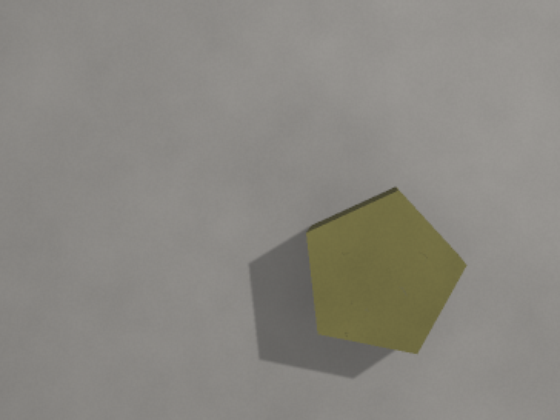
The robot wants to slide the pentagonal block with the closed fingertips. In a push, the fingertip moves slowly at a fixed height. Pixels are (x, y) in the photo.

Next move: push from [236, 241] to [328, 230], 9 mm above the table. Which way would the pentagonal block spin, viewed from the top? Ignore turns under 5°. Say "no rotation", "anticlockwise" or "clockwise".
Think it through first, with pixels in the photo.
In the photo, it goes mostly right.
The center of mass is at [380, 269].
The push's line passes above the center of mass.
Pushing right, above the center of mass, turns it clockwise.
Answer: clockwise
